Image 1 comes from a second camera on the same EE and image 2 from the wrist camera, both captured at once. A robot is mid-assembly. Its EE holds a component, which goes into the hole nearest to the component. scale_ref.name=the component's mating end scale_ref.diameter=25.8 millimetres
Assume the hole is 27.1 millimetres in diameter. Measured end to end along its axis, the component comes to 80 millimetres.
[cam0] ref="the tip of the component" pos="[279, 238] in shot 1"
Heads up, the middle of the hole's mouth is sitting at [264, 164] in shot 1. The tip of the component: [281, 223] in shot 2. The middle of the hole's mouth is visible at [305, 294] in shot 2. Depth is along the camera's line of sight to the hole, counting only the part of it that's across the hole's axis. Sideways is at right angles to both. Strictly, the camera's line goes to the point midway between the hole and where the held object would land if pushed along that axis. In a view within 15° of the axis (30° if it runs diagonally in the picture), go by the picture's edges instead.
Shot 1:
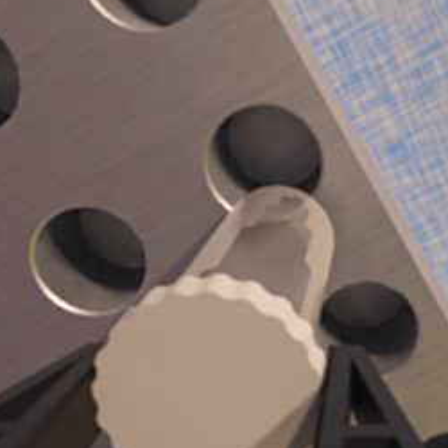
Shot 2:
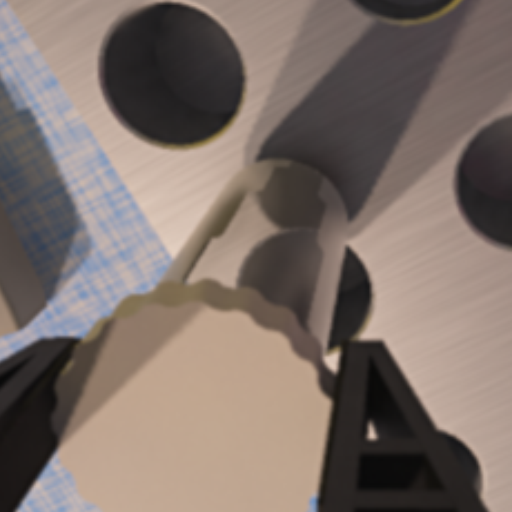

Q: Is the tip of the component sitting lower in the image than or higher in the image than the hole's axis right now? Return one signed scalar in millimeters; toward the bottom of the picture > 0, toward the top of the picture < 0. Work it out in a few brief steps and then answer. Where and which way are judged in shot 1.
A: Leading end at [279, 238], hole at [264, 164]
Gap along the axis ≈ 5.6 mm
Pushed straight in, it lands at [281, 231]
Its miss has a component of 68.1 px toward the bottom of the picture
Scale that way ≈ 4.09 px/mm
Offset = 68.1 / 4.09 = 16.7 mm
Answer: 16.7
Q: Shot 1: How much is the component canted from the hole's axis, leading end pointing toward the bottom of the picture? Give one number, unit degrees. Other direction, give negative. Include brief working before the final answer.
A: Leading end at [279, 238]
50 mm back along its center line: [244, 318]
If it were straight, that would be at [256, 319]
The difference has a component of 1.2 px toward the top of the picture
At about 5.27 px/mm, that's 1.2 / 5.27 = 0.2 mm
Its tail end leans asin(0.2 / 50) = 0° that way
Answer: 0
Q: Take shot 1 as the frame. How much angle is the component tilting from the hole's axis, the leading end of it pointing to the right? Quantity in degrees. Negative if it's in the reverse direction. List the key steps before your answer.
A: Leading end at [279, 238]
50 mm back along its center line: [244, 318]
If it were straight, that would be at [256, 319]
The difference has a component of 11.8 px to the left
At about 5.72 px/mm, that's 11.8 / 5.72 = 2.1 mm
Its tail end leans asin(2.1 / 50) = 2° that way, so its leading end points to the right
Answer: 2
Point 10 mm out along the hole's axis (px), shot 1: [259, 172]
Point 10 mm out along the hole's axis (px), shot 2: [298, 312]
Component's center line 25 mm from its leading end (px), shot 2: [262, 267]
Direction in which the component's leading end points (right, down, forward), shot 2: [0.00, -0.34, 0.94]
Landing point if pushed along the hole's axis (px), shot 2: [286, 215]
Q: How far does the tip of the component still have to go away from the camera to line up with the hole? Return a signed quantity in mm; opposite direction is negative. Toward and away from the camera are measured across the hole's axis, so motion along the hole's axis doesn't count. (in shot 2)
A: 13.6
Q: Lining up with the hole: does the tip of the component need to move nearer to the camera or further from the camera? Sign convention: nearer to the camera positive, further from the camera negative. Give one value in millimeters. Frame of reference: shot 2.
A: -13.6
